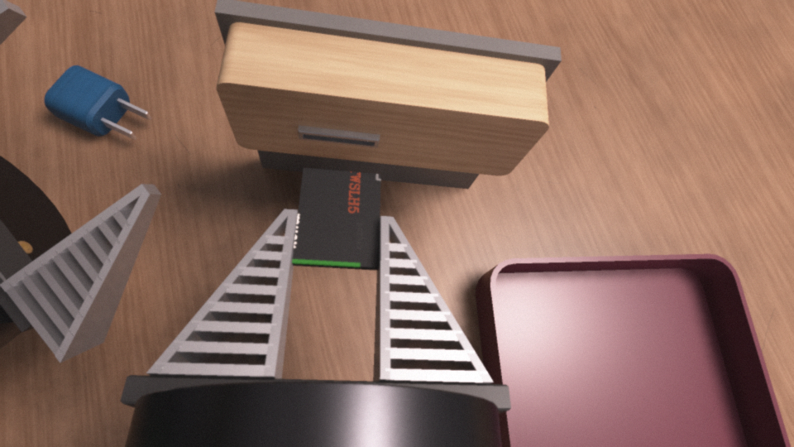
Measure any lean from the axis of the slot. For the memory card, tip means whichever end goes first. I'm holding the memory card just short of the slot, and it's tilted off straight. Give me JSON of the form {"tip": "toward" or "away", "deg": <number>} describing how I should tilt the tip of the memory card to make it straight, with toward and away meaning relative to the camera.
{"tip": "toward", "deg": 9}

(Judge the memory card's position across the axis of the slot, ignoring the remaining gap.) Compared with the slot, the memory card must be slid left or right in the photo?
Left

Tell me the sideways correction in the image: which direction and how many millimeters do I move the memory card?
Left, 2.2 mm

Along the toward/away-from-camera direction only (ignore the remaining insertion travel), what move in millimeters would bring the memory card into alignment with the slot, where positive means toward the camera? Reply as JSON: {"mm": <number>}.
{"mm": -10.8}
